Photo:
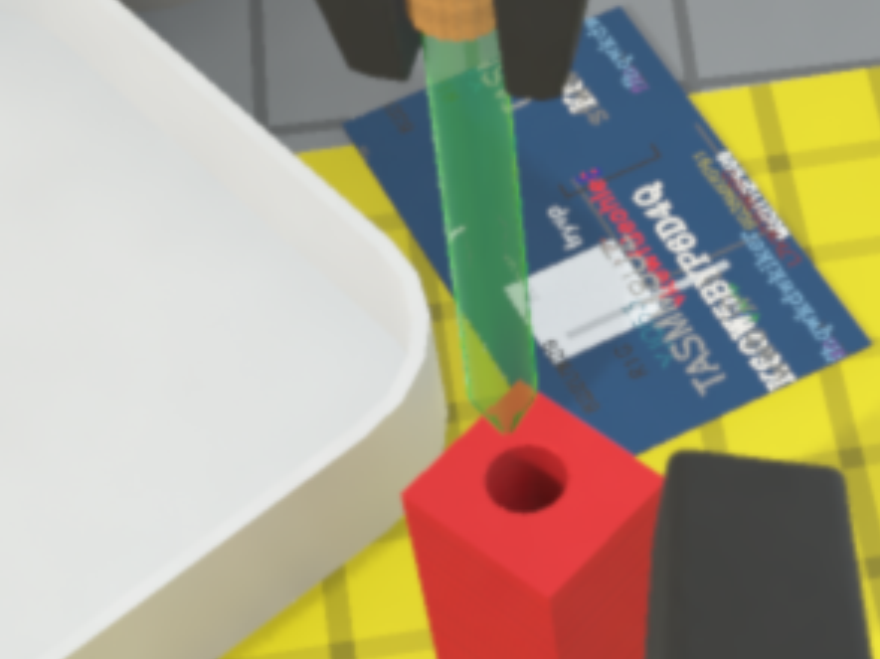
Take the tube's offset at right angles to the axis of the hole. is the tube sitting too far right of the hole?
no

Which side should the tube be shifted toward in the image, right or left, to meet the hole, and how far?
Right, 1.5 mm

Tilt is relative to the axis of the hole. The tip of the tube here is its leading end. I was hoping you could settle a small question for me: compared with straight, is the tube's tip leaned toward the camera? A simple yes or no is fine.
Yes

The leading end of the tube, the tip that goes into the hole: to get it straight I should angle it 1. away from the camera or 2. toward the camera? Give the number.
1

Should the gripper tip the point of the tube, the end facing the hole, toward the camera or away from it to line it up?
Away from it
